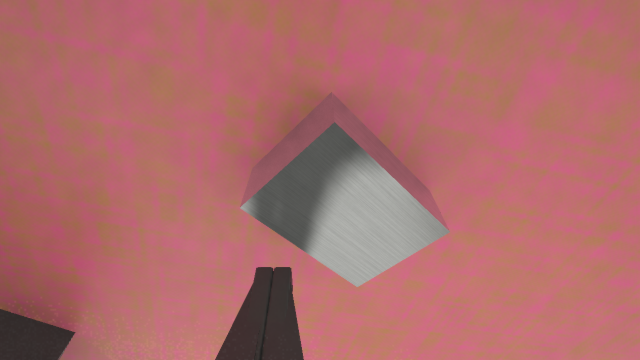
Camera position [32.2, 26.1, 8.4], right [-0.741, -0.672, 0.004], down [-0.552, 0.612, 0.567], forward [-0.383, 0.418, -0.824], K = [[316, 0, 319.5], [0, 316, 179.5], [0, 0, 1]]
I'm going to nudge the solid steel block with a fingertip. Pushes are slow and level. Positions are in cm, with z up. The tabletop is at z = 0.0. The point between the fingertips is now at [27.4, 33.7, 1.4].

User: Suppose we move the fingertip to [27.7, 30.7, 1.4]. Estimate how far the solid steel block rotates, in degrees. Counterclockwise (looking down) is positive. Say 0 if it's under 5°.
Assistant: 0
